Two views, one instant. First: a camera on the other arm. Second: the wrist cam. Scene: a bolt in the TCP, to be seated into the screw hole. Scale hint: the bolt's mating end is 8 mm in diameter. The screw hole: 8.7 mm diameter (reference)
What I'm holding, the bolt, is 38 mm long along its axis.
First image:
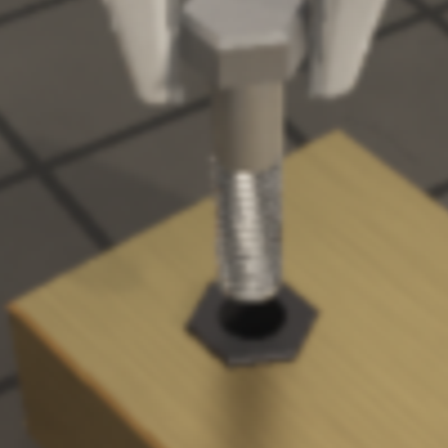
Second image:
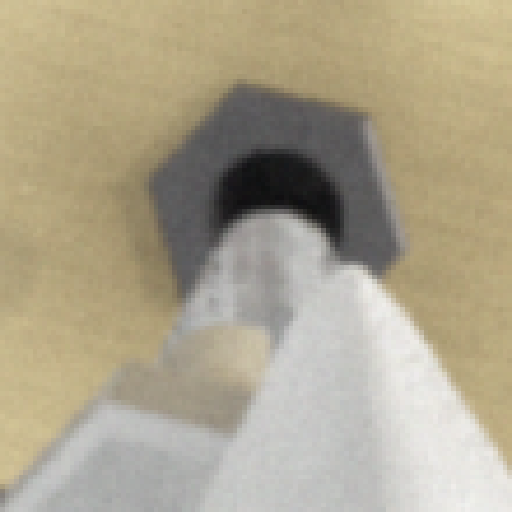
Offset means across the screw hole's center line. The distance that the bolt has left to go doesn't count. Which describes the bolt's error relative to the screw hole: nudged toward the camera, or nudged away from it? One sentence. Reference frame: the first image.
It's nudged toward the camera.
